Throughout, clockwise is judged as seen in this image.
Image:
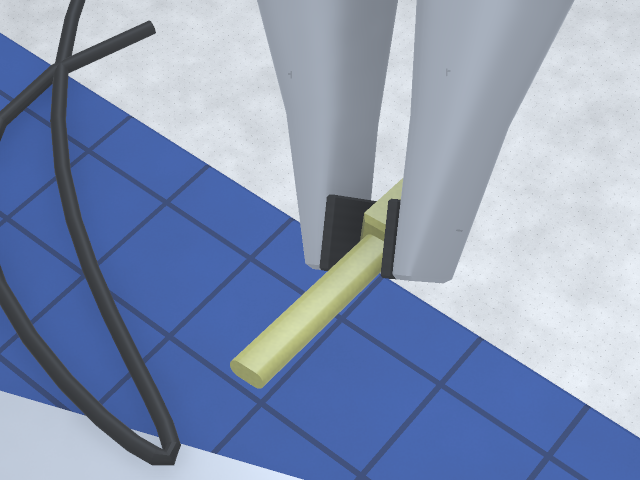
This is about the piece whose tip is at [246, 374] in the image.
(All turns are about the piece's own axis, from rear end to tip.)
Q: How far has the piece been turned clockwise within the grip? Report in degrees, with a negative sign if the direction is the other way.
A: +27
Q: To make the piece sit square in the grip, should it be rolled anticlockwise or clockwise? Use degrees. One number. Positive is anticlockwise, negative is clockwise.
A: +27
